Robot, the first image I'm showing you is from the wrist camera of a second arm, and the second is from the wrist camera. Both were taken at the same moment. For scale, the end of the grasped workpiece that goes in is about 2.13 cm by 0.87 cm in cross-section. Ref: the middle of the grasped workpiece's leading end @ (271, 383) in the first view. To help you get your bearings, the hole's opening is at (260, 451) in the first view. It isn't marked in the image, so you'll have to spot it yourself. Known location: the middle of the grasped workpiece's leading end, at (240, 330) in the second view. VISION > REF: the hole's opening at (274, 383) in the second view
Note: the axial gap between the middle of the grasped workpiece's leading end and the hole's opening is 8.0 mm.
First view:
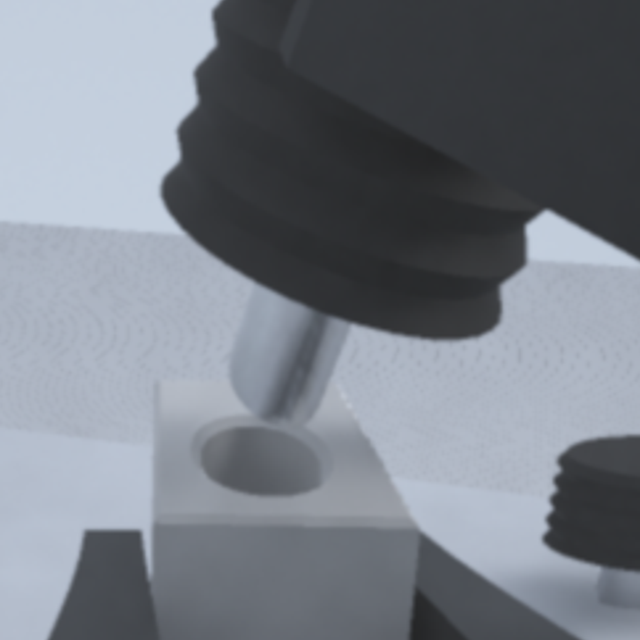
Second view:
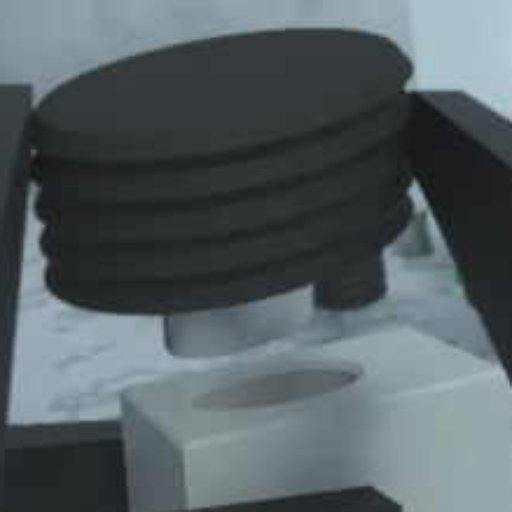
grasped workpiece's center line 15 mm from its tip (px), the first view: (328, 228)
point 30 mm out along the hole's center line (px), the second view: (258, 159)
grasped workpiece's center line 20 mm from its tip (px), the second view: (231, 194)
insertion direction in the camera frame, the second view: [0.08, 1.00, 0.05]
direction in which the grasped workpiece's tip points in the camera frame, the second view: [0.10, 0.94, 0.34]
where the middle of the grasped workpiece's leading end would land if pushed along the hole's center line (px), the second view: (245, 390)
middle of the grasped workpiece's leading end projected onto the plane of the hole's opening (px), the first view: (266, 465)

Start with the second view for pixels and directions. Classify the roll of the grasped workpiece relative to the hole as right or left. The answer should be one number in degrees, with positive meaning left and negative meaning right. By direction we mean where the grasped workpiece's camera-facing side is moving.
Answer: 1

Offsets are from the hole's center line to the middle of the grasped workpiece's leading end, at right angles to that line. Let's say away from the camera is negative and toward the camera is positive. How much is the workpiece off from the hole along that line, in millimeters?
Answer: +2 mm

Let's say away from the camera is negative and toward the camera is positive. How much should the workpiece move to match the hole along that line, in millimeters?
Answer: -2 mm

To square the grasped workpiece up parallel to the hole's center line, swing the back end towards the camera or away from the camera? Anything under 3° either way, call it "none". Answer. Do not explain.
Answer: away

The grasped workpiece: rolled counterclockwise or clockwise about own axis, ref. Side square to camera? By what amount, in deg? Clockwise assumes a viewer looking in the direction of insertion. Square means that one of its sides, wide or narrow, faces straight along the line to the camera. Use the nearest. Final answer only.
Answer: 24° counterclockwise

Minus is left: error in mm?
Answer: -4 mm

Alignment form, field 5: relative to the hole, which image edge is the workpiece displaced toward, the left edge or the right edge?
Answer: Left edge

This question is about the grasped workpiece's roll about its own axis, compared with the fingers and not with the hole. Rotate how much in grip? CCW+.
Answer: -19°
